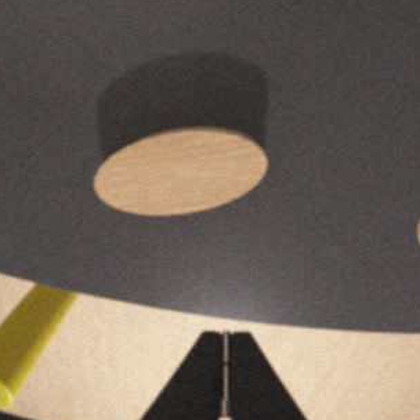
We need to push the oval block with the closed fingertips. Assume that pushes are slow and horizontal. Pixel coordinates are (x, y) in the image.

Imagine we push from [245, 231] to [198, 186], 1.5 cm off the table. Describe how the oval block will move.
It slides along with almost no turn.
